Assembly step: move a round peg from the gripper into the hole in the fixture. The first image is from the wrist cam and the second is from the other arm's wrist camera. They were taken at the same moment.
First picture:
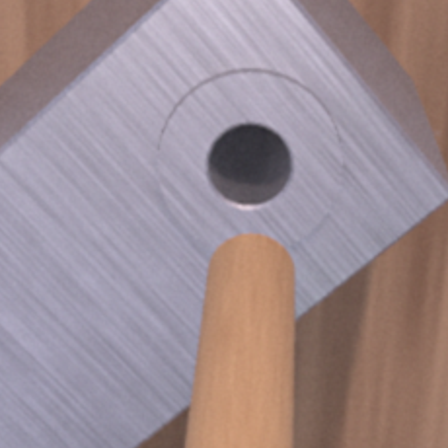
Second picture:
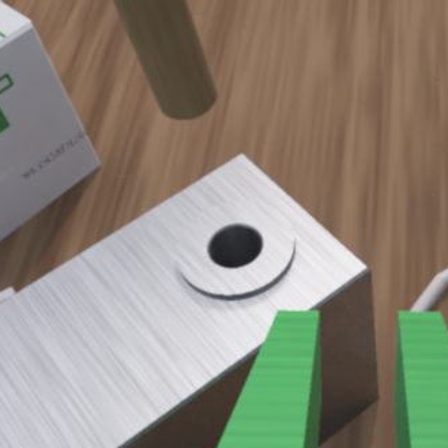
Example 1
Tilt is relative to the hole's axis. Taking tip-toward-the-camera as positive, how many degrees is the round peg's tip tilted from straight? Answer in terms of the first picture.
2 degrees

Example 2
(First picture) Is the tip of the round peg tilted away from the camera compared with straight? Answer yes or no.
no

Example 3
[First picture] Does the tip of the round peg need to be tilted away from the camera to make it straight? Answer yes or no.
yes

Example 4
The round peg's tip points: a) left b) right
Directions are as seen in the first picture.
b

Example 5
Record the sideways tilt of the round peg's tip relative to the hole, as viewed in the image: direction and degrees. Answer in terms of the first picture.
Right, 2°
